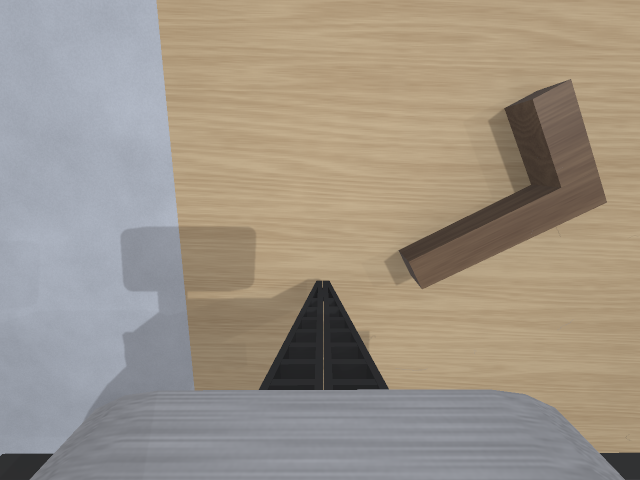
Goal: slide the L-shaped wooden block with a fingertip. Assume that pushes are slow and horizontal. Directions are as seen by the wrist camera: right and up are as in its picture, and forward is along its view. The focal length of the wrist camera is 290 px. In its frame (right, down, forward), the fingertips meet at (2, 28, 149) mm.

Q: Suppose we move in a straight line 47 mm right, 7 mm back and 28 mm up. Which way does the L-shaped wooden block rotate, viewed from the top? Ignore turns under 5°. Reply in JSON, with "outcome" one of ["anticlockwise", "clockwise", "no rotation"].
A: {"outcome": "no rotation"}
